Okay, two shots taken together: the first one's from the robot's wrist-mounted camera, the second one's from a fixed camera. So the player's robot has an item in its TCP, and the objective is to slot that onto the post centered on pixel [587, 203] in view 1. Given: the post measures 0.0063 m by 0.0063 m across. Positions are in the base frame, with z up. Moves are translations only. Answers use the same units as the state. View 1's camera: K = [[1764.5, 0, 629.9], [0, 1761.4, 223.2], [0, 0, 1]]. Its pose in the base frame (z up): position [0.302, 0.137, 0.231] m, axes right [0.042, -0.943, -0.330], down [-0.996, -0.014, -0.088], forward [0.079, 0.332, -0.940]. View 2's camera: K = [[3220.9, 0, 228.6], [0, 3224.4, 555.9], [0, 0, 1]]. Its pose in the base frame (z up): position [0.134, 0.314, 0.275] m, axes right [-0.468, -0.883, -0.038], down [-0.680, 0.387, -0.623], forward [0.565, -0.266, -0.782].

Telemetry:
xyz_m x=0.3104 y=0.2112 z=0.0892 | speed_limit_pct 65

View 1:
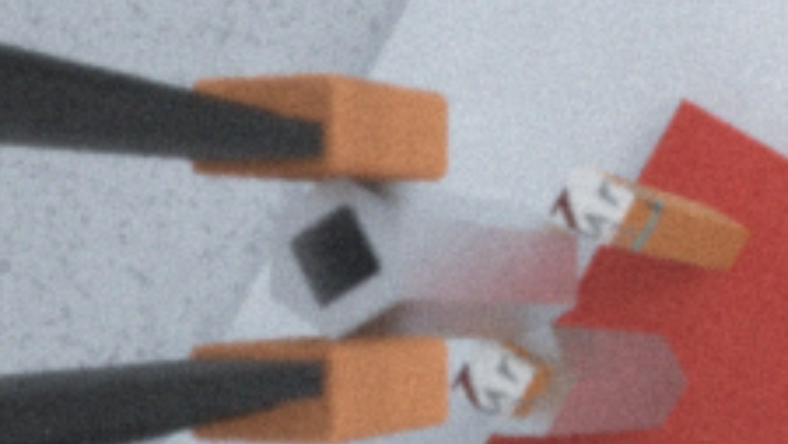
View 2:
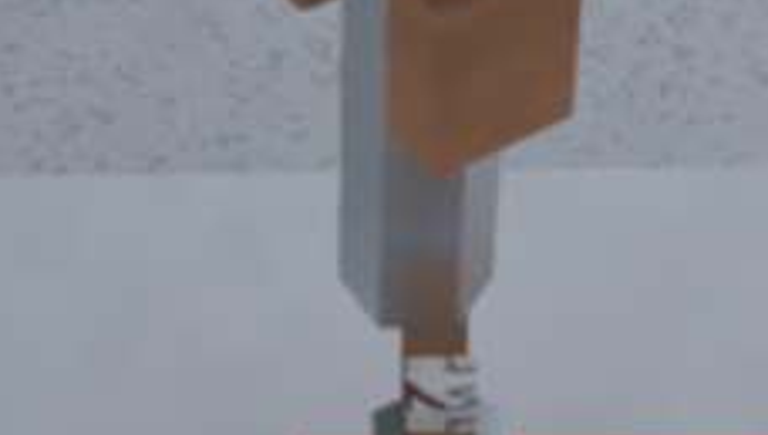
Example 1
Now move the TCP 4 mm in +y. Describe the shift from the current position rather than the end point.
x=0.0000 y=0.0040 z=0.0000
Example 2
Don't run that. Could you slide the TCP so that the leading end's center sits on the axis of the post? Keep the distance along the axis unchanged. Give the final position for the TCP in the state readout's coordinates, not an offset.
x=0.3178 y=0.2047 z=0.0892
